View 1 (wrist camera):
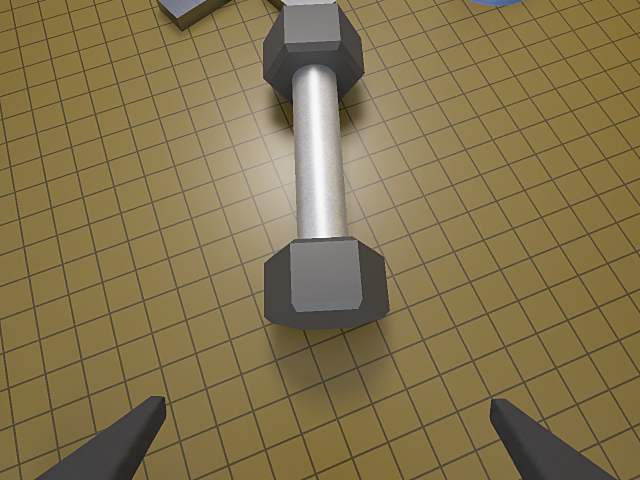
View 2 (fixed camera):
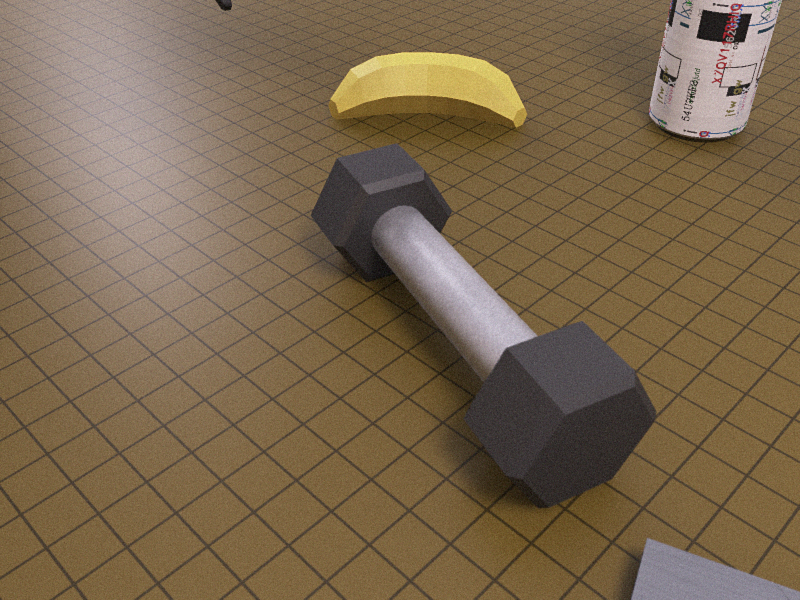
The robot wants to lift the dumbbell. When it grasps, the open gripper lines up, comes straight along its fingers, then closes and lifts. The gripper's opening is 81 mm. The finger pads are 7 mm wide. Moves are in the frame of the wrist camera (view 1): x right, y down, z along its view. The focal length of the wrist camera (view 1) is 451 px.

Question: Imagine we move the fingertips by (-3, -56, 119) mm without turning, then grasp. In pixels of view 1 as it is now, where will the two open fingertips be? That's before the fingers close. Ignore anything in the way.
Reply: (239, 211) and (396, 211)

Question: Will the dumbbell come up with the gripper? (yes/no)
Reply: yes
